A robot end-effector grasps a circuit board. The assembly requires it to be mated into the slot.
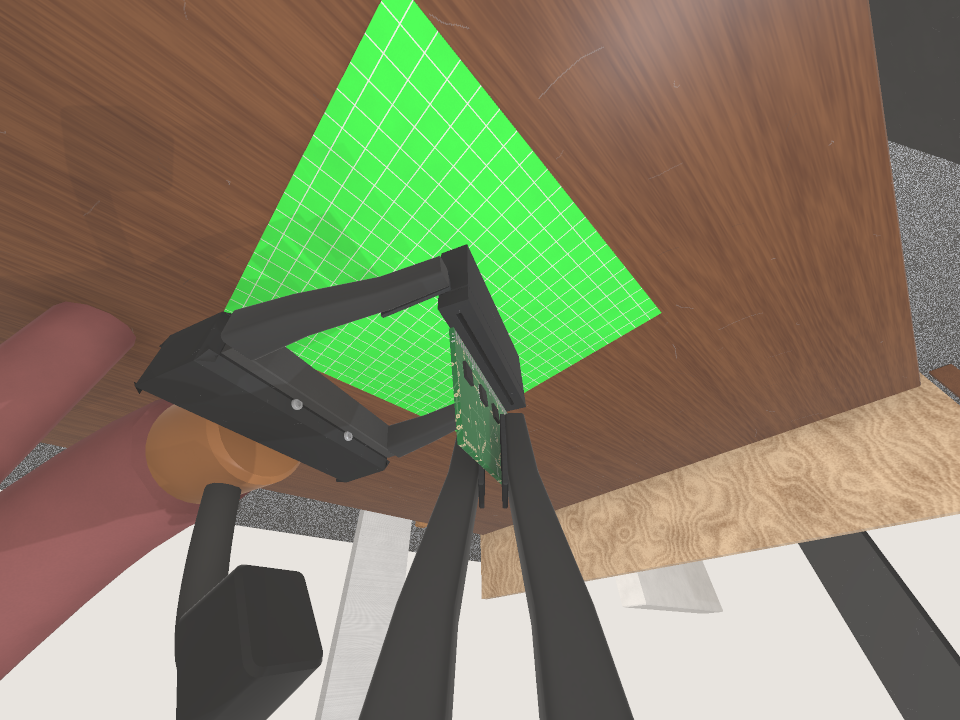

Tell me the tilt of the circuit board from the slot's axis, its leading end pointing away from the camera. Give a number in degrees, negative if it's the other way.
-1
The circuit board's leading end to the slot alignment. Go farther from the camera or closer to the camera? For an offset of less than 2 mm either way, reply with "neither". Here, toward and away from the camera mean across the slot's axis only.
farther
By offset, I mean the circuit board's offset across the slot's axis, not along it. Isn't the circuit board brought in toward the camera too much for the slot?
Yes
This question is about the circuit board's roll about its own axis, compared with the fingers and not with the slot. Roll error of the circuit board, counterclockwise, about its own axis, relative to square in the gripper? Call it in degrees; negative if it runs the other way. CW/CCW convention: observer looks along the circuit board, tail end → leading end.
+18
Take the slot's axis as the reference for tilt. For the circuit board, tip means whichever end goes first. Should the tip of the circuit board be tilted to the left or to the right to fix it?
The tip should be tilted to the right.
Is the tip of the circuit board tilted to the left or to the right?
The tip is tilted to the left.
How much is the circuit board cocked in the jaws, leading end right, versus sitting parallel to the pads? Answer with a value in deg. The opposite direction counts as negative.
-7
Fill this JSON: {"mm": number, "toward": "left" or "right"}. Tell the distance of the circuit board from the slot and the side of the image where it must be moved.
{"mm": 2.3, "toward": "right"}
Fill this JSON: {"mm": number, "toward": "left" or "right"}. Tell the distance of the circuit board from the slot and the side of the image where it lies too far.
{"mm": 2.3, "toward": "left"}
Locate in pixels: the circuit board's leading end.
(485, 381)
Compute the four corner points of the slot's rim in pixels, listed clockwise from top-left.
(457, 316), (462, 314), (514, 403), (510, 404)
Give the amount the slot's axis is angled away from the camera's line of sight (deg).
52°
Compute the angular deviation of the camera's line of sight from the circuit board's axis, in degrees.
56°
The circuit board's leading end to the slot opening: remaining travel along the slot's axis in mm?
12.4 mm
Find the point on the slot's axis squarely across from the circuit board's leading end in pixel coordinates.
(492, 391)
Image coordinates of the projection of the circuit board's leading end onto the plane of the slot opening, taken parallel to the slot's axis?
(484, 357)
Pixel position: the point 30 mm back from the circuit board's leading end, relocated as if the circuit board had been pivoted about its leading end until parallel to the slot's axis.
(490, 456)
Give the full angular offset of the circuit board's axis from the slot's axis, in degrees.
5°
